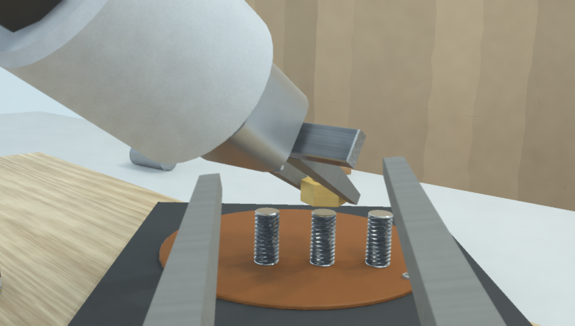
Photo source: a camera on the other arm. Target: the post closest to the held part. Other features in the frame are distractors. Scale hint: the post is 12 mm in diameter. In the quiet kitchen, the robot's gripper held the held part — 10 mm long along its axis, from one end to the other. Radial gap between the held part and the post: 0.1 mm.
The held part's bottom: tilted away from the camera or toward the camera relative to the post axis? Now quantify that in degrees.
0 degrees
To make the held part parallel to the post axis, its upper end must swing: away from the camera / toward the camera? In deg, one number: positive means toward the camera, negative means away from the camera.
0
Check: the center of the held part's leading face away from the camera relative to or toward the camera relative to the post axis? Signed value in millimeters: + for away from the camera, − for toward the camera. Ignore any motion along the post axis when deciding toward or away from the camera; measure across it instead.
0.0
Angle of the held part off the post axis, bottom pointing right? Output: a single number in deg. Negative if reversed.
0
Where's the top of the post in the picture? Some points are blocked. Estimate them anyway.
(324, 212)
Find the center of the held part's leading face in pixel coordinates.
(324, 201)
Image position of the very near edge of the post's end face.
(323, 215)
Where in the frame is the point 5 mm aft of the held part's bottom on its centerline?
(324, 191)
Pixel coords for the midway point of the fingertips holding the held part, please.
(333, 194)
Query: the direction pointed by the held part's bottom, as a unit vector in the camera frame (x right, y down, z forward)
[-0.02, 0.98, 0.21]
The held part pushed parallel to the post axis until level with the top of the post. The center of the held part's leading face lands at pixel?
(323, 212)
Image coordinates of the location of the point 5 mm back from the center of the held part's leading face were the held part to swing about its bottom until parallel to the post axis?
(324, 191)
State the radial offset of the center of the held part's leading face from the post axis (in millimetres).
0.1
